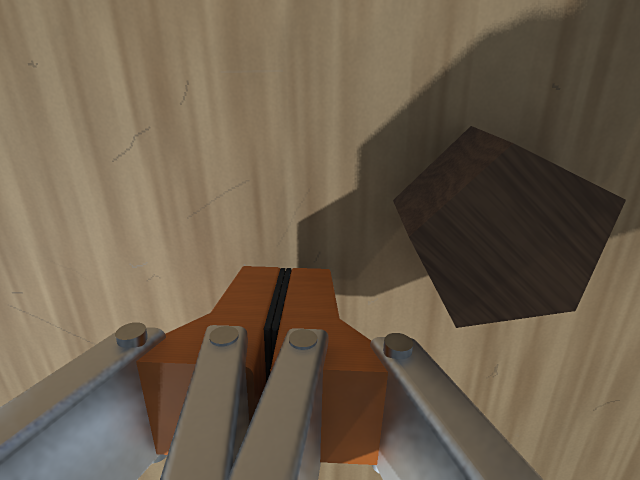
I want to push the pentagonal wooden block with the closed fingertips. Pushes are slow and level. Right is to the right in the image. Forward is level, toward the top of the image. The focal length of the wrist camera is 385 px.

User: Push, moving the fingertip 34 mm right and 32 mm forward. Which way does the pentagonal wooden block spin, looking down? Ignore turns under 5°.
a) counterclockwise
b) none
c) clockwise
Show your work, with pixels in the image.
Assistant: The push goes from [286, 305] to [444, 177].
In the image, it goes mostly right.
The center of mass is at [492, 227].
The push's line passes above the center of mass.
Pushing right, above the center of mass, turns it clockwise.
Answer: c
